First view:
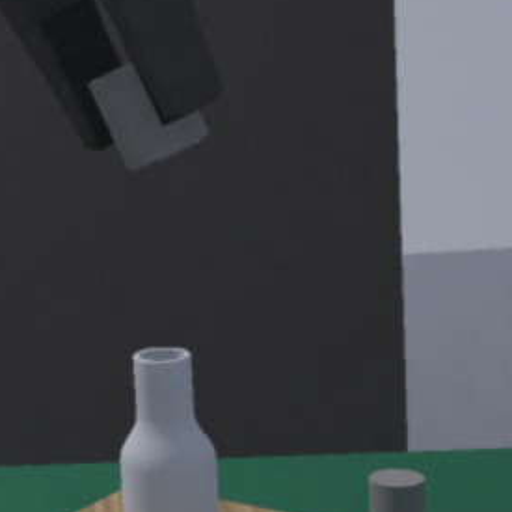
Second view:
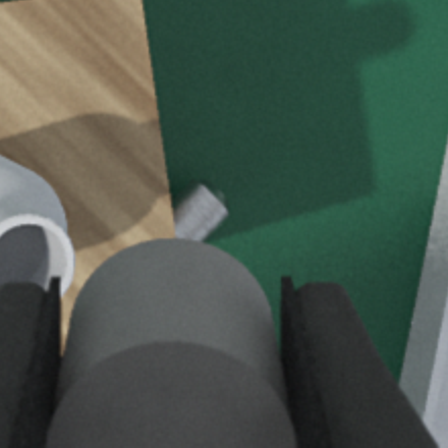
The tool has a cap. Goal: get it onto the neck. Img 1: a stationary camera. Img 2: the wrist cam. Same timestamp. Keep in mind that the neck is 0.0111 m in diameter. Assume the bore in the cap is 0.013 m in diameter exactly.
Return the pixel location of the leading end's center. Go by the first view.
(168, 152)
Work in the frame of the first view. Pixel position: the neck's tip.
(161, 354)
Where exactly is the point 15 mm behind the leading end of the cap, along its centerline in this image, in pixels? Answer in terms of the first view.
(135, 81)
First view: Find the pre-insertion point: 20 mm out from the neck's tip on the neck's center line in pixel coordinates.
(155, 256)
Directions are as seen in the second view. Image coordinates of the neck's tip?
(26, 264)
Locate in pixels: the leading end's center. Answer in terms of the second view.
(171, 334)
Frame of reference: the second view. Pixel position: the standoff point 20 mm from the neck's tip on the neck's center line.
(66, 300)
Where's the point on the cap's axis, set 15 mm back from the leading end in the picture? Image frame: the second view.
(171, 432)
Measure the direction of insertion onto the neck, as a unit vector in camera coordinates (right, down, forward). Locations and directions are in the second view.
[-0.30, 0.07, 0.95]
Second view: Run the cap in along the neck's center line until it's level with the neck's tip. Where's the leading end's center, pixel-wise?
(61, 253)
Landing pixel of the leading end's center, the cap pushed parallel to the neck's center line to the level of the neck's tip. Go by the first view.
(180, 356)
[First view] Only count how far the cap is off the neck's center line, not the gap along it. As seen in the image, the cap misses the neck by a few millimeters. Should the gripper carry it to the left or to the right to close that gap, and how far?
To the left, 3.5 mm
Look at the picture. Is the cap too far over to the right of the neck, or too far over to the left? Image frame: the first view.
right
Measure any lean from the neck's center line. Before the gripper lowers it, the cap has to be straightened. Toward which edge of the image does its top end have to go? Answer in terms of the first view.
Right
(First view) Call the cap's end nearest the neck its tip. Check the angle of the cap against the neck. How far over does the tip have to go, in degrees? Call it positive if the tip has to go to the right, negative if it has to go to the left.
-21.1°
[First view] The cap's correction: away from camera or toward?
Away from the camera.
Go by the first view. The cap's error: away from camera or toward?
Toward the camera.
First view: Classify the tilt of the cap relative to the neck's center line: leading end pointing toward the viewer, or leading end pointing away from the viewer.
toward
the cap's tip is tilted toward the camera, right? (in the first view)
yes
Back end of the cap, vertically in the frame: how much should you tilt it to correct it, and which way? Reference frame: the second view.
12.3°, up
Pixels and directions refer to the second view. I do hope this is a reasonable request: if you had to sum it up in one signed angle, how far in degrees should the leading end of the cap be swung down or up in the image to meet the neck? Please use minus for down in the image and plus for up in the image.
-12.3°
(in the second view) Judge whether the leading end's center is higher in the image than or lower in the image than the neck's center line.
higher
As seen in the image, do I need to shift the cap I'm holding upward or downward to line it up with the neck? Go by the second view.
downward
